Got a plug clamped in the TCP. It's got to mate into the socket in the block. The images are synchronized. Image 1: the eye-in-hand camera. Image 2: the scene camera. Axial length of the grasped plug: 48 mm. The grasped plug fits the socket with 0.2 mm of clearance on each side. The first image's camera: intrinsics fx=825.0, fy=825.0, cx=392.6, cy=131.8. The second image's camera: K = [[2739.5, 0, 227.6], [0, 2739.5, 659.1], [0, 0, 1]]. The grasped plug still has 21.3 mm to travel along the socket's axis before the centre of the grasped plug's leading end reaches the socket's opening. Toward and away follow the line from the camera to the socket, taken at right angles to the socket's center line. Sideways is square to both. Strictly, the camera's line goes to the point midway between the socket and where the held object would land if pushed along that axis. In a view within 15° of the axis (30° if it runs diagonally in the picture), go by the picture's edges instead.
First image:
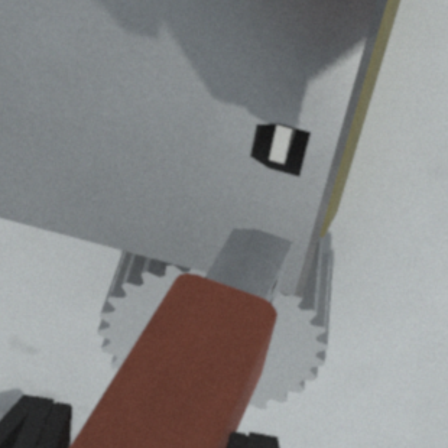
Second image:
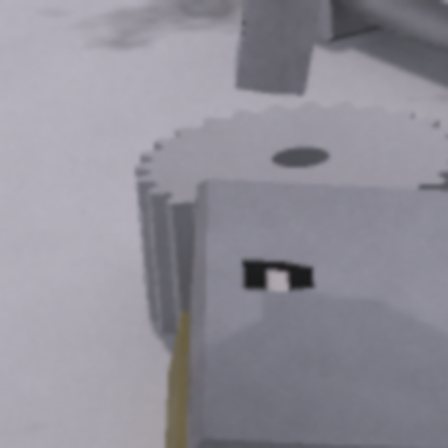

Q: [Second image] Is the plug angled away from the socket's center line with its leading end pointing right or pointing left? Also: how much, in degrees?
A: left, 6 degrees
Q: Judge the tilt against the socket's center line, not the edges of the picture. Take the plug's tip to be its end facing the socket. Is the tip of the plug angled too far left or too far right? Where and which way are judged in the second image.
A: Too far left
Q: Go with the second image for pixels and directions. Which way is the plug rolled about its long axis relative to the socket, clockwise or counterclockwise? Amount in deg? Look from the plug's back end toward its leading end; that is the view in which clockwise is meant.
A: 0 degrees
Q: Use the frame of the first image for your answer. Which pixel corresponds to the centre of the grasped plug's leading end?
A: (258, 253)
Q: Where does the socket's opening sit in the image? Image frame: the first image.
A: (279, 147)
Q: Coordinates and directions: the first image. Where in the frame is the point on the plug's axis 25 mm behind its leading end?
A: (170, 421)
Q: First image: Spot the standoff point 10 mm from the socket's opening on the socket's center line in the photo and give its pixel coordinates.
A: (262, 191)
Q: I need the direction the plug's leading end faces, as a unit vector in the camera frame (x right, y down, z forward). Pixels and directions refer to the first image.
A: [0.21, -0.53, 0.82]
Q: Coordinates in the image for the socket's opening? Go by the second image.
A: (278, 275)
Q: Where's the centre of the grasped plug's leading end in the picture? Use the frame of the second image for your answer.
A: (269, 82)
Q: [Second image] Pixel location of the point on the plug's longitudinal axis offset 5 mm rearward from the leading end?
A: (277, 35)
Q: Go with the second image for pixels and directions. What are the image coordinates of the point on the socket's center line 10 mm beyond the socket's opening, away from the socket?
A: (284, 187)
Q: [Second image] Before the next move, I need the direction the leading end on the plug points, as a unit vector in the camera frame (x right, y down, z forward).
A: [-0.16, 0.85, 0.50]
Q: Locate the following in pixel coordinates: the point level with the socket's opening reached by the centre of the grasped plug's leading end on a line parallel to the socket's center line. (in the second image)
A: (257, 274)
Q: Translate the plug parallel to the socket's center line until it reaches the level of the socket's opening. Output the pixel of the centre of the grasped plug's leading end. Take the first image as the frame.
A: (294, 152)
